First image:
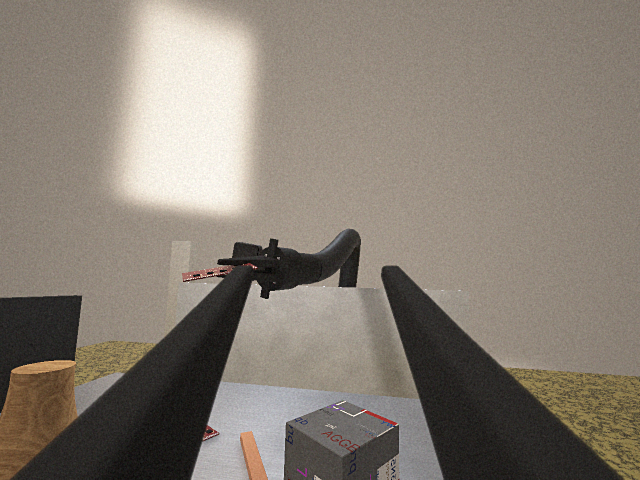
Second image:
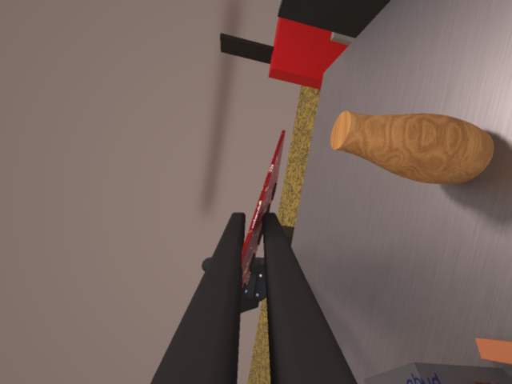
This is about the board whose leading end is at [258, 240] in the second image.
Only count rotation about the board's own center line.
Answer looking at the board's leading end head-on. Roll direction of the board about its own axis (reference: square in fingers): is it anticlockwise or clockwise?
Anticlockwise
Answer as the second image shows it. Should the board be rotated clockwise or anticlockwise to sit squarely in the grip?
Anticlockwise
